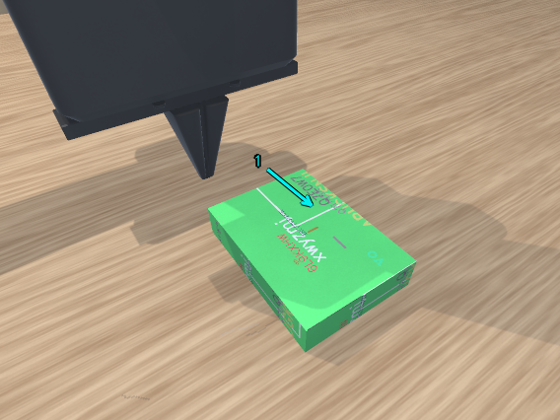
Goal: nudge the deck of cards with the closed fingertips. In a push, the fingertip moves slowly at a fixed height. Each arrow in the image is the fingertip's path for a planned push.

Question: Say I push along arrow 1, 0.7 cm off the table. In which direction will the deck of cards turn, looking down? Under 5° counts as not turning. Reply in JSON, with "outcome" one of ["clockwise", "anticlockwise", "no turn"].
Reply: {"outcome": "clockwise"}
